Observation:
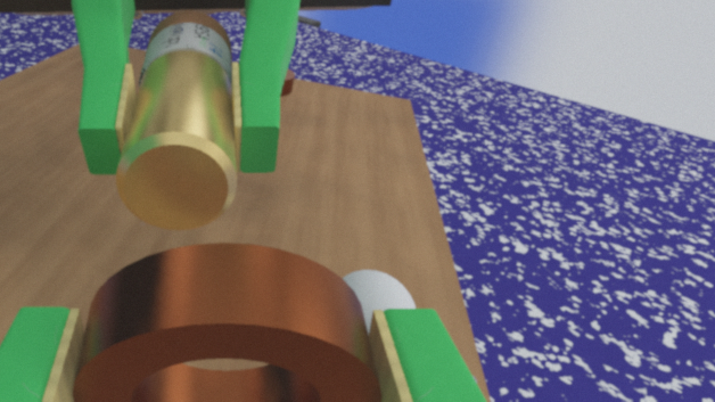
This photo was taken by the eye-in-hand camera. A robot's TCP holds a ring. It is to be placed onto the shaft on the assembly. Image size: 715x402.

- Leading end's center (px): [225, 328]
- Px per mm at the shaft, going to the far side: 4.5
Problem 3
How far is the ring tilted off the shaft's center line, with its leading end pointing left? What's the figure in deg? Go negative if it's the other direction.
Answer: 0
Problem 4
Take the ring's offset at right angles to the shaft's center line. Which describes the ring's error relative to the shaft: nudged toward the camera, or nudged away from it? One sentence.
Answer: It's nudged away from the camera.
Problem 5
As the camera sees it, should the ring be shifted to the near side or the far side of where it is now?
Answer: the near side
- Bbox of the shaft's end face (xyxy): [123, 144, 227, 229]
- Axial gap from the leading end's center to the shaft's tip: 25.2 mm
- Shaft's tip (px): [175, 188]
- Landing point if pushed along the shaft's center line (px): [222, 216]
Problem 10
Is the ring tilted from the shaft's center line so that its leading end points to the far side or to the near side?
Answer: Near side
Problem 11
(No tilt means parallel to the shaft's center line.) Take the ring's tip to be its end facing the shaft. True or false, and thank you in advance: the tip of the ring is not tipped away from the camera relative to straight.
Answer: True
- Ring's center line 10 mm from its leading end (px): [225, 399]
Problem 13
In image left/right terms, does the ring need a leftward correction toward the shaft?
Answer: Yes
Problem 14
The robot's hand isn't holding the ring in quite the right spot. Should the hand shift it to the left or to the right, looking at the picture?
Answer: It should shift it to the left.
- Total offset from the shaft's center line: 10.5 mm
